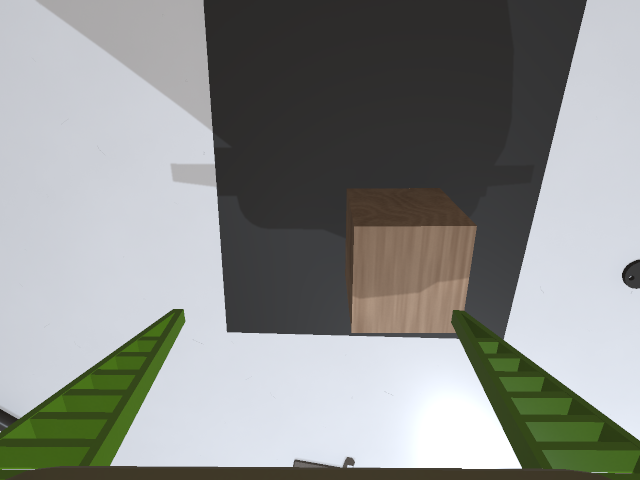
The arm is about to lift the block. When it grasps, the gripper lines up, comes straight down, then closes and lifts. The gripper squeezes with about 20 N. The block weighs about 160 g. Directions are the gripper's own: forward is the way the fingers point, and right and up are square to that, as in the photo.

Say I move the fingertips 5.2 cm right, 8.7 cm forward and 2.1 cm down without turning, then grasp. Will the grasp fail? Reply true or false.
false

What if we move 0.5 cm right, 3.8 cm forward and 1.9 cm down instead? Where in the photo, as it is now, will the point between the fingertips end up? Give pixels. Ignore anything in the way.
[328, 304]

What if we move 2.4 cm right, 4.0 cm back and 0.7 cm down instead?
[404, 419]
